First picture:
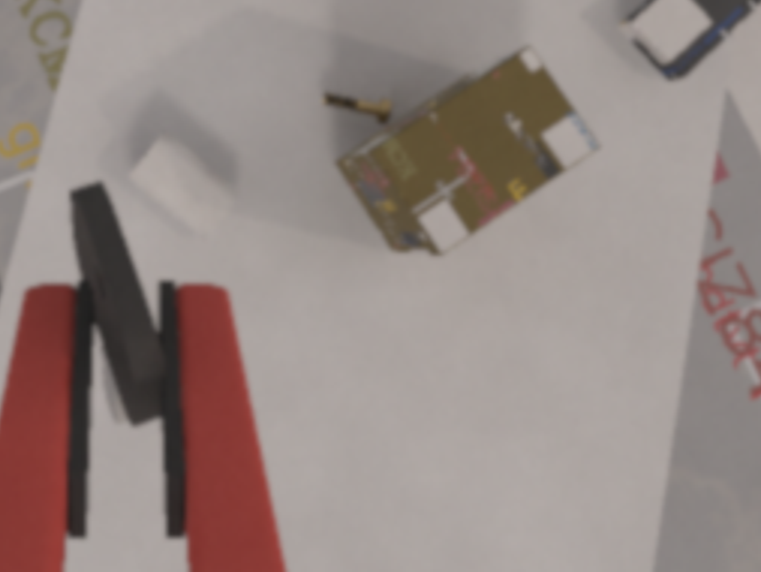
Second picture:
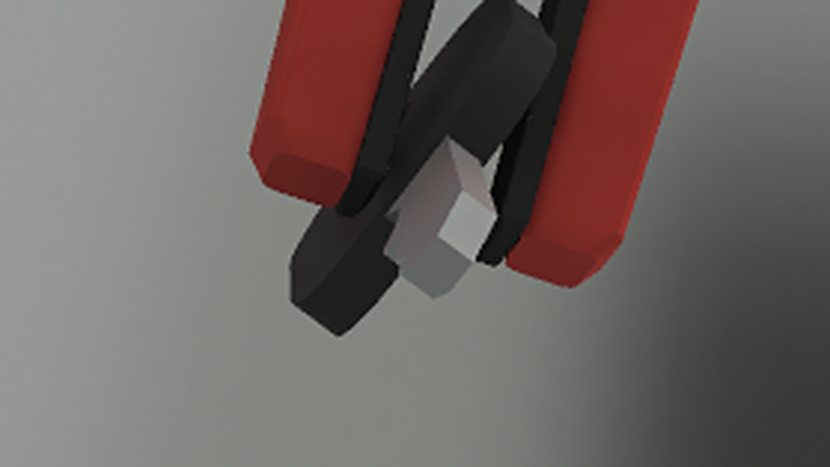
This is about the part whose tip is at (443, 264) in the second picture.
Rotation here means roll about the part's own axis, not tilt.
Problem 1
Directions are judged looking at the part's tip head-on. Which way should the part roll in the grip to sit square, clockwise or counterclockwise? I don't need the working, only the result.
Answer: Counterclockwise

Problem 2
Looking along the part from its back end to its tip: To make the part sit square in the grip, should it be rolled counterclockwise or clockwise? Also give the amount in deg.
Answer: Clockwise, 18°

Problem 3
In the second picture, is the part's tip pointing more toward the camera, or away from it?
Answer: Toward

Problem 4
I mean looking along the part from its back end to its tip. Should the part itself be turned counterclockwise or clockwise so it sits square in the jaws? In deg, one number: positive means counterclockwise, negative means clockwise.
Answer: -18

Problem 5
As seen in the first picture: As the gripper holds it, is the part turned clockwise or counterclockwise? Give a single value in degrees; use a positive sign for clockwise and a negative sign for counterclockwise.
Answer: -18
